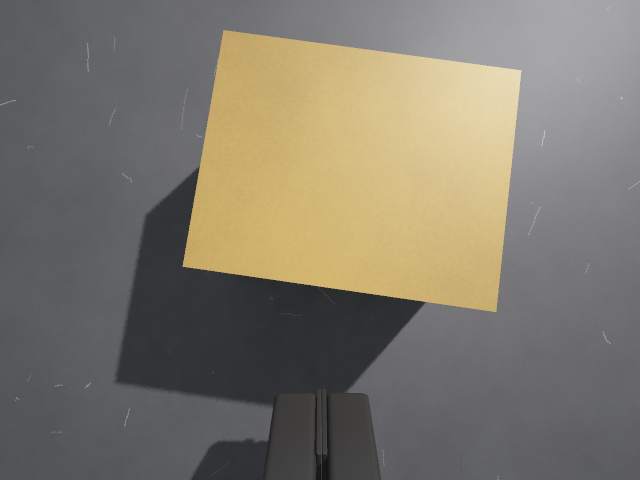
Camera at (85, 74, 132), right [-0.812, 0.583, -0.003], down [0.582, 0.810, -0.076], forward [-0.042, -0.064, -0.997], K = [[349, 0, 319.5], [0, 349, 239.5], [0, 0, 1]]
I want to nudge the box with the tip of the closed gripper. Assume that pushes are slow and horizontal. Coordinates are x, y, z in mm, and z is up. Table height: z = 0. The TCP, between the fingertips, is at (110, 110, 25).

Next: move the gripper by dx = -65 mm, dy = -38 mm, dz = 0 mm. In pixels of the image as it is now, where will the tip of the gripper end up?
(422, 187)

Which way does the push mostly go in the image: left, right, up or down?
up

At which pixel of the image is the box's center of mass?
(347, 188)

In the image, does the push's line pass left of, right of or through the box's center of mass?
Right of it

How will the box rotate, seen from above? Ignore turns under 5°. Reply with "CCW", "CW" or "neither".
CCW
